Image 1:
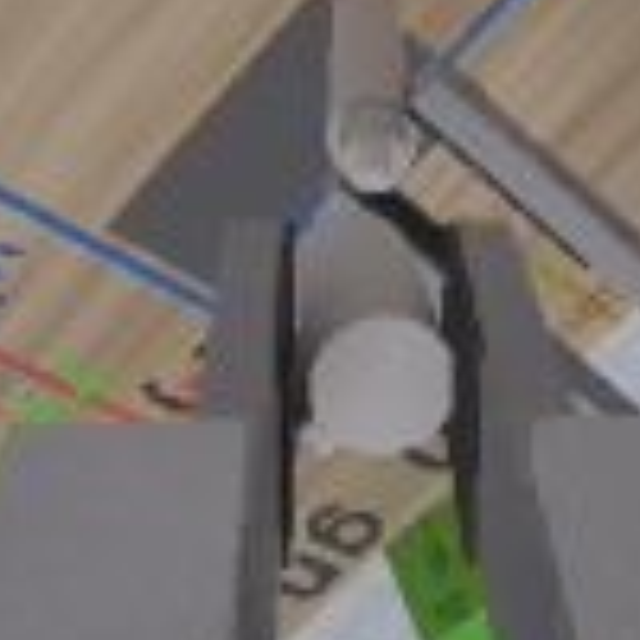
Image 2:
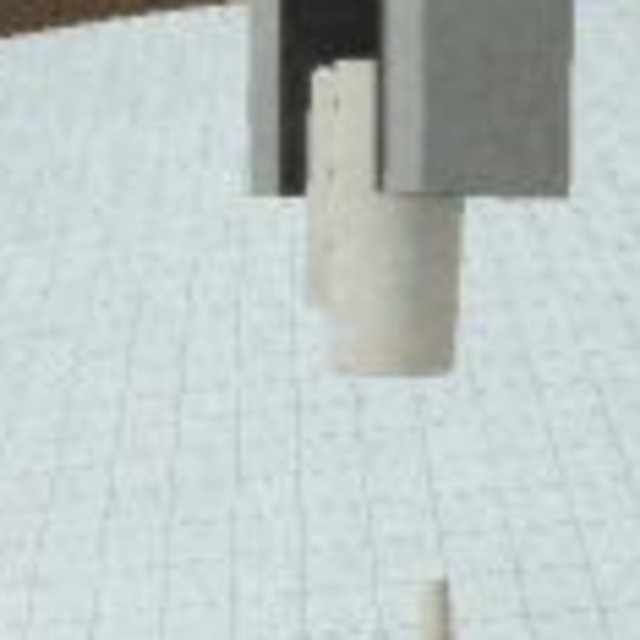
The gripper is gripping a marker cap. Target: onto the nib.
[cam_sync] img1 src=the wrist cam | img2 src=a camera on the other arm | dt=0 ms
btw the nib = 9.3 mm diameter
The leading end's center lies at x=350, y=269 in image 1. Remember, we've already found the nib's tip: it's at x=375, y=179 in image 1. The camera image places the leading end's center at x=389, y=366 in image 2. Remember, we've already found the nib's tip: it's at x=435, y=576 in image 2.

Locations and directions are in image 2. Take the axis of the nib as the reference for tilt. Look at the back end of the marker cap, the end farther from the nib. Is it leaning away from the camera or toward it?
Toward it
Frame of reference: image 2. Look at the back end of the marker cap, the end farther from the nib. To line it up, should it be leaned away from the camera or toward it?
Away
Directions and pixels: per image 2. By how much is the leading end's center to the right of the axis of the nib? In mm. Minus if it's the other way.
-5.1
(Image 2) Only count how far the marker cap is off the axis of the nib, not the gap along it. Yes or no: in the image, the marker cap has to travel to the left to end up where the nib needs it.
No
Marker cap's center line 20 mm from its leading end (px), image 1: x=369, y=335
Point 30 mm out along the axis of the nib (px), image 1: x=379, y=252
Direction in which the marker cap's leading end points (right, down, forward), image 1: [-0.11, -0.36, 0.93]
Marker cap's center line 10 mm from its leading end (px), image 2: x=394, y=275
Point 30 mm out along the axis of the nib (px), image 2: x=437, y=306
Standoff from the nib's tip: 23.4 mm
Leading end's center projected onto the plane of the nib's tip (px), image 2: x=389, y=577
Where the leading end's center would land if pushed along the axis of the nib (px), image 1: x=350, y=210
